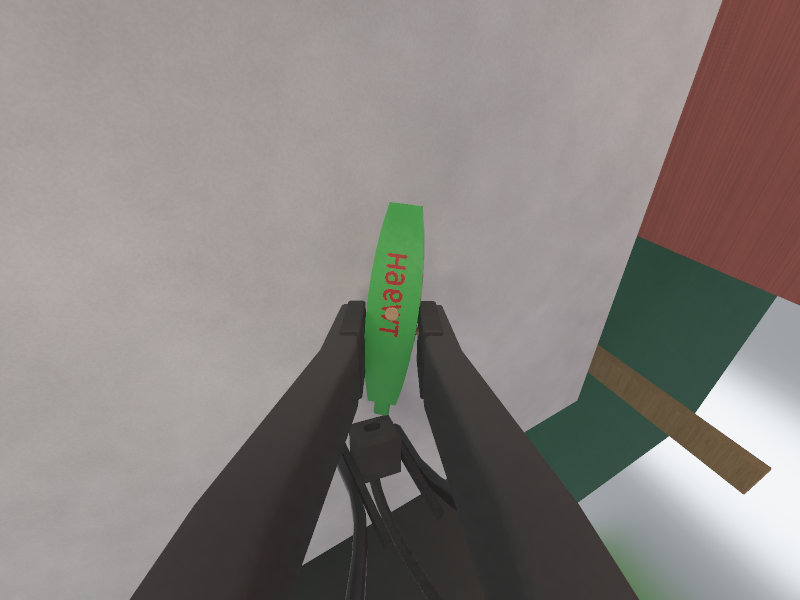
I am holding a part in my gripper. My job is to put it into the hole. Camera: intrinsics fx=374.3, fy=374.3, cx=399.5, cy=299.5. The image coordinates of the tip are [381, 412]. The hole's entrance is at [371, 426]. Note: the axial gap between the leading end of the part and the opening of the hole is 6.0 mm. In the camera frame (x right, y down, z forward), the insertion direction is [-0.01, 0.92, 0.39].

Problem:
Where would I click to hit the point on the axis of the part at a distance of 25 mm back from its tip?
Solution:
[389, 346]
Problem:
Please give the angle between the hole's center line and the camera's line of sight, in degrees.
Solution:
48
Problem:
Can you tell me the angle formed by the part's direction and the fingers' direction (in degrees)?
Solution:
98
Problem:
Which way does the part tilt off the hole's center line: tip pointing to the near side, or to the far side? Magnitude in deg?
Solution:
8 degrees to the near side
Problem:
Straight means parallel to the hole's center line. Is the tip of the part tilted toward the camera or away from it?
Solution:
toward
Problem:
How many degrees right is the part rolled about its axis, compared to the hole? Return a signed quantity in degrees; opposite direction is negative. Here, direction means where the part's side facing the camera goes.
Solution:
-30
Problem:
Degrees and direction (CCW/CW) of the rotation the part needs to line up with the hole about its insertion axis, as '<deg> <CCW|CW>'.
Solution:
30 CCW
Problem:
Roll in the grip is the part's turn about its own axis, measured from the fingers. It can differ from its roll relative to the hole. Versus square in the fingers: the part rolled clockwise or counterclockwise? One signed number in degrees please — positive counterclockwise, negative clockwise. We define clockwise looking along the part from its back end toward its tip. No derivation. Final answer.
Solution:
-8
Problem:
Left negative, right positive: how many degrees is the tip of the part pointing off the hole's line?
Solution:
-7°
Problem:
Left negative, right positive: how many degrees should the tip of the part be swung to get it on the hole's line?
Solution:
7°
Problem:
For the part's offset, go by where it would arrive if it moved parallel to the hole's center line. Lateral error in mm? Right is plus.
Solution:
3 mm
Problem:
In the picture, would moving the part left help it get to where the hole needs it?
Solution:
Yes
